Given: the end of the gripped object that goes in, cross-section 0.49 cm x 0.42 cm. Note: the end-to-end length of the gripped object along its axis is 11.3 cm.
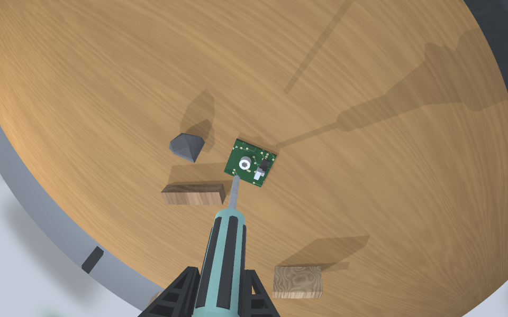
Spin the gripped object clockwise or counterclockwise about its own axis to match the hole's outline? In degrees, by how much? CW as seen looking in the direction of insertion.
Unclear from this view: probably between 29° clockwise and 18° counterclockwise. A closer look or another angle would help.
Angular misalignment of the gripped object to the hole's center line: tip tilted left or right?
left
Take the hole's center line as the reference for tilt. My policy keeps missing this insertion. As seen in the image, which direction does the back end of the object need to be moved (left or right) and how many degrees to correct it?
Left, 6 degrees
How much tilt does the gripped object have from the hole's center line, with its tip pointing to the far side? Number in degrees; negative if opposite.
6
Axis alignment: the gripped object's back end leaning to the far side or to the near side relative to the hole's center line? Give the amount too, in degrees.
6° to the near side
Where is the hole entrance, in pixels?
(244,164)
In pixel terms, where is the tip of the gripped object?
(236,177)
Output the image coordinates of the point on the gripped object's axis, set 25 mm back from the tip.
(233,195)
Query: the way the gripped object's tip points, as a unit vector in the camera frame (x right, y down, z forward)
[0.00, -0.38, 0.93]
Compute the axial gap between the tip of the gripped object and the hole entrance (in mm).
23
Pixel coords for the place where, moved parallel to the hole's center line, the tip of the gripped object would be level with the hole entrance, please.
(242,163)
